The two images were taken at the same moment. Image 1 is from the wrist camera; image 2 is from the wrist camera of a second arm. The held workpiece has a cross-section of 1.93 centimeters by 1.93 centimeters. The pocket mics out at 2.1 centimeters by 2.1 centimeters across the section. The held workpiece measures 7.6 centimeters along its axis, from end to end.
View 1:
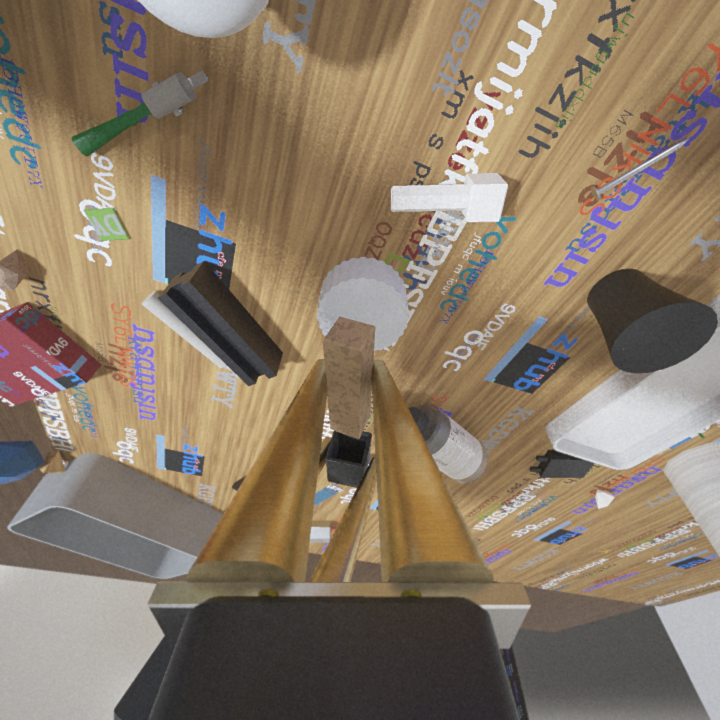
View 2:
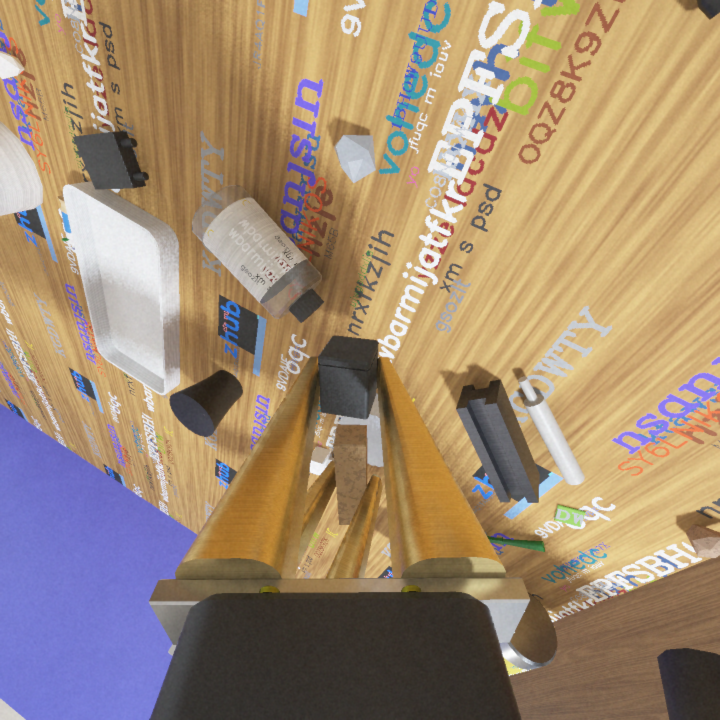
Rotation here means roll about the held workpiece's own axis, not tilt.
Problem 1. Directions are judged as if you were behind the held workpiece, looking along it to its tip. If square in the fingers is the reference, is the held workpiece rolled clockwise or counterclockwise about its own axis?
Clockwise

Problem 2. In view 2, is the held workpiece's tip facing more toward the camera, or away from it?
Toward

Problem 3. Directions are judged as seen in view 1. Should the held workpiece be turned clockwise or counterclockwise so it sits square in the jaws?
Counterclockwise

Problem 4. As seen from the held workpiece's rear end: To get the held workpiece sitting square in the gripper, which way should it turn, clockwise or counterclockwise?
Counterclockwise
